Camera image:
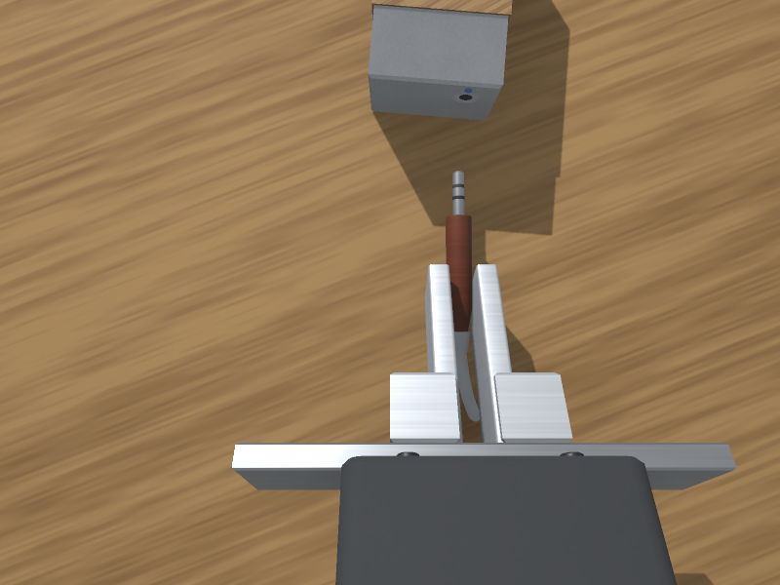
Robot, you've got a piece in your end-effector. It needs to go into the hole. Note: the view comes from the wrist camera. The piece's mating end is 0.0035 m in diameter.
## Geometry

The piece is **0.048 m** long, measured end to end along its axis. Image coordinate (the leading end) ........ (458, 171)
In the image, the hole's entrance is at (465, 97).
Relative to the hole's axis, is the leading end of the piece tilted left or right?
left
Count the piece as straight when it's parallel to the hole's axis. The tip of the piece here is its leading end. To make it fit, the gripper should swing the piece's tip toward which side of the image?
Right
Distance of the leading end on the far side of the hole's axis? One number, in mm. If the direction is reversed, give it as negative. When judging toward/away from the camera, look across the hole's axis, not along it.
+8
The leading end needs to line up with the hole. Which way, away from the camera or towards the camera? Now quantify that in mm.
8 mm towards
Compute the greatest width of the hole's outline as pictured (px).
13
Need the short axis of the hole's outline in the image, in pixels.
6
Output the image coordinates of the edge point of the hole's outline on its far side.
(465, 100)
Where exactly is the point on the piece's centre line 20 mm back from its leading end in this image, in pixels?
(458, 237)
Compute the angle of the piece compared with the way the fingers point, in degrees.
29
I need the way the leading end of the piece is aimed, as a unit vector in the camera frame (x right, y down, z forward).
[0.00, -1.00, 0.05]
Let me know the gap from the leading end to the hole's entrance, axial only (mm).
20
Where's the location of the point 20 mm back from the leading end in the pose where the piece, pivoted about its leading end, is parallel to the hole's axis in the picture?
(453, 237)
